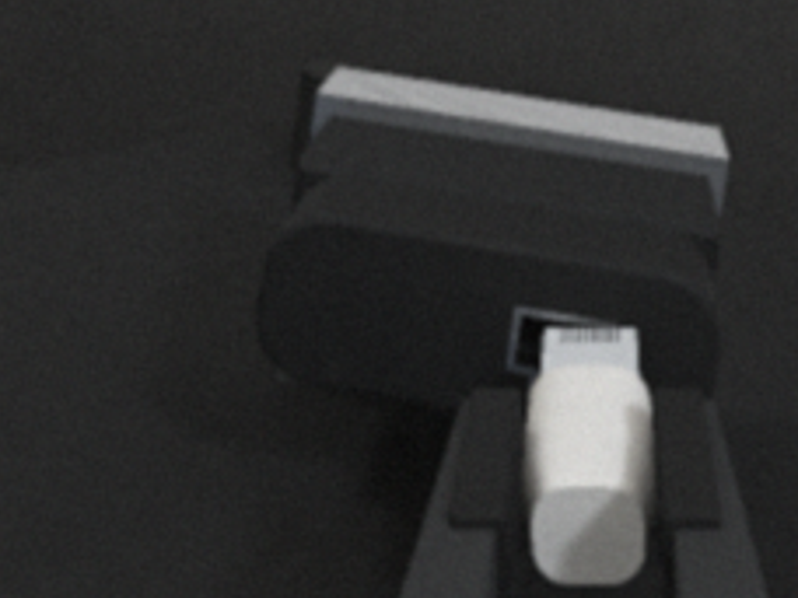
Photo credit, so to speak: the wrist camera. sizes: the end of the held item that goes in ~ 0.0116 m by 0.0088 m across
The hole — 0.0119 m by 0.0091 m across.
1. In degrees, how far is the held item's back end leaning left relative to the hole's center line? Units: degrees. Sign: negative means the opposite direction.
+0.1
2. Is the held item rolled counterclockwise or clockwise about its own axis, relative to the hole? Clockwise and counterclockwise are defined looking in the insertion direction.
Counterclockwise
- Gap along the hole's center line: 1 mm
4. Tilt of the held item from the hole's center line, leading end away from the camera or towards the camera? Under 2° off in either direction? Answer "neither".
neither
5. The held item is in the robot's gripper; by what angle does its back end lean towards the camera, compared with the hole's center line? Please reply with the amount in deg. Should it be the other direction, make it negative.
-1.2
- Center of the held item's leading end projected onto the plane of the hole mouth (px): [591, 347]
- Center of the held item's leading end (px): [591, 352]
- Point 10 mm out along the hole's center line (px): [559, 385]
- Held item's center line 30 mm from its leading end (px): [588, 494]
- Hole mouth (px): [561, 346]
